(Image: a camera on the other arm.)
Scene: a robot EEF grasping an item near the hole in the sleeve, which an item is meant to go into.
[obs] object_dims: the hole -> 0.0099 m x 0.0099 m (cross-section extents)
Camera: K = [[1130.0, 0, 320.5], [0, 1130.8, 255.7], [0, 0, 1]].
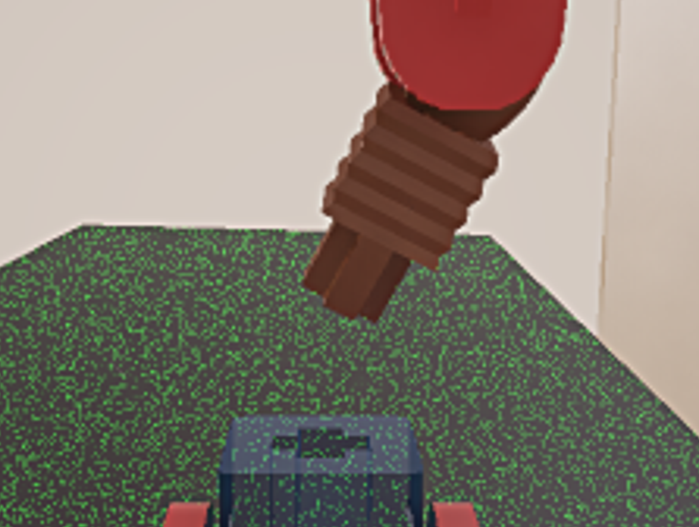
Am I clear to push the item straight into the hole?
Not yet. Tilt the item's tail end 28 degrees left and 11 degrees away from the camera, pivoting on its tip. Shift the item 1.8 mm left and 4.2 mm toward the camera. Then slide it straight in.
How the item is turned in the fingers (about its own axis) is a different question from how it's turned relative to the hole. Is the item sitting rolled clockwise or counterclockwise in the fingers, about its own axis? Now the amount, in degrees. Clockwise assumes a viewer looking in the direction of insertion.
2 degrees counterclockwise
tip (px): [338, 299]
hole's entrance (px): [321, 442]
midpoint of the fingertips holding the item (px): [458, 108]
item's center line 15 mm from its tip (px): [409, 174]
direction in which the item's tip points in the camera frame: [-0.46, 0.84, 0.29]
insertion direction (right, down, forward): [0.00, 0.99, 0.14]
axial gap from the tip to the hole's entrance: 14.0 mm
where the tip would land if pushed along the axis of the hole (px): [338, 430]
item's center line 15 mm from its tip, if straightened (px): [339, 153]
